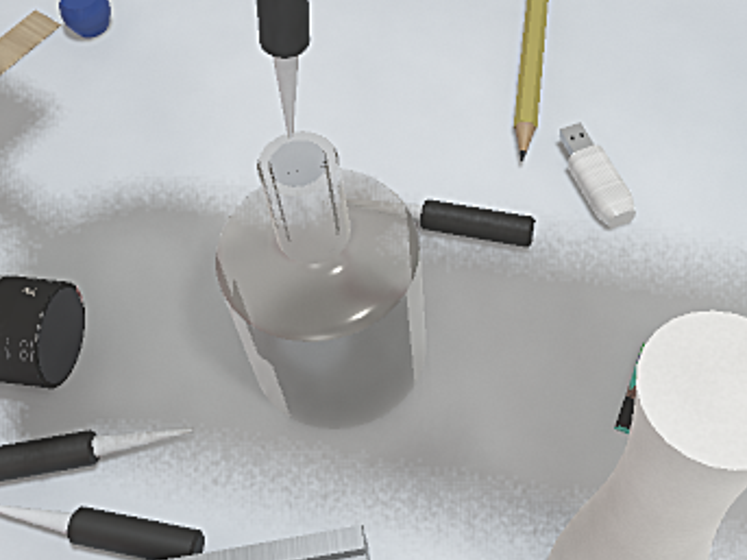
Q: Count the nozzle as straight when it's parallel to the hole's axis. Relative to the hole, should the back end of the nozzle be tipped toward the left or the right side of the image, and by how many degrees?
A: Toward the left side, 6.3 degrees
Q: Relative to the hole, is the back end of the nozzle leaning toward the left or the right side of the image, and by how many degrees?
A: Toward the right side, 6.3 degrees
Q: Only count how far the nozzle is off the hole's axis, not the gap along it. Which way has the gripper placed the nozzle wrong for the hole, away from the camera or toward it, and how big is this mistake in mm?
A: Away from the camera, 3 mm.
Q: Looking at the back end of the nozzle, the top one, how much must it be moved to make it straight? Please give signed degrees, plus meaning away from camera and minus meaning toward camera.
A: -1.8°
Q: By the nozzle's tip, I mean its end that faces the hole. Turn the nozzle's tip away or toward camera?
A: away
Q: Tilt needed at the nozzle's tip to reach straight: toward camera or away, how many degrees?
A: Away, 1.8°
